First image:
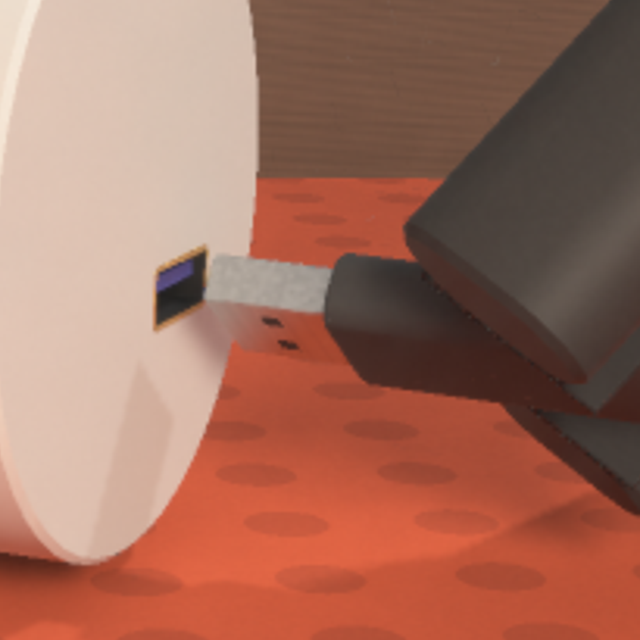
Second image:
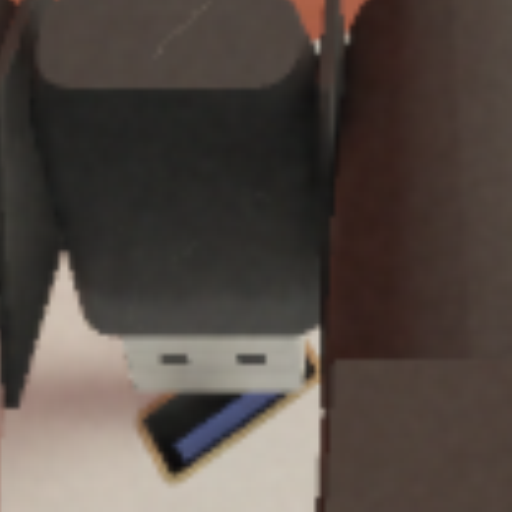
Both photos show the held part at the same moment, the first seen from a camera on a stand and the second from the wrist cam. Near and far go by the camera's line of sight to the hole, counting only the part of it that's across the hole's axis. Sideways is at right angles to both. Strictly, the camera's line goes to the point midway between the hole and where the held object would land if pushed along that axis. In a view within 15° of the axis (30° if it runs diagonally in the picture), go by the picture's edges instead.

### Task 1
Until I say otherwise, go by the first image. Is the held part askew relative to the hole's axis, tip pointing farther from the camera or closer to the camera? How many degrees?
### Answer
2.8° farther

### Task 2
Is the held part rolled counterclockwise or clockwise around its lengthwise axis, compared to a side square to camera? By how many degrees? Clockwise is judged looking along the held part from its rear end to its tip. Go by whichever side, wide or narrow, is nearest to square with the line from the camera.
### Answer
20.9° clockwise

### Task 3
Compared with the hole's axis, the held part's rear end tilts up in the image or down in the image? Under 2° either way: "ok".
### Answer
ok

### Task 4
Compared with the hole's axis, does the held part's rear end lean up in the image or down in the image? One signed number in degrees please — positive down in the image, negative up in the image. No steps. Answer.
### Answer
0.7

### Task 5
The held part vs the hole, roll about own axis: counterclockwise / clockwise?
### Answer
clockwise
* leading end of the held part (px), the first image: x=227, y=302
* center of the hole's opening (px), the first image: x=180, y=287
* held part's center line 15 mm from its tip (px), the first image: x=384, y=323
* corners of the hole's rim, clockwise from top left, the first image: x=156, y=273, x=206, y=249, x=204, y=300, x=154, y=327
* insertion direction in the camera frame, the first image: [-0.93, -0.14, 0.33]
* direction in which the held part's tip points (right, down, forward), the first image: [-0.91, -0.16, 0.37]
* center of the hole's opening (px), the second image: x=230, y=396
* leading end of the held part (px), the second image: x=220, y=360
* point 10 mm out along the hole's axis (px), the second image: x=214, y=342
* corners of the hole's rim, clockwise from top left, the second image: x=140, y=420, x=284, y=318, x=319, y=373, x=172, y=479
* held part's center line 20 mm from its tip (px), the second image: x=200, y=230
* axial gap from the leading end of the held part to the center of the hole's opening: 4.7 mm
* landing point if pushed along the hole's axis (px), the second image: x=227, y=384
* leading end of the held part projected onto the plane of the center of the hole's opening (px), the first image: x=179, y=296

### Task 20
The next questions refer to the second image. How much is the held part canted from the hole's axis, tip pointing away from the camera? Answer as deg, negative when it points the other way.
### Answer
-0.8
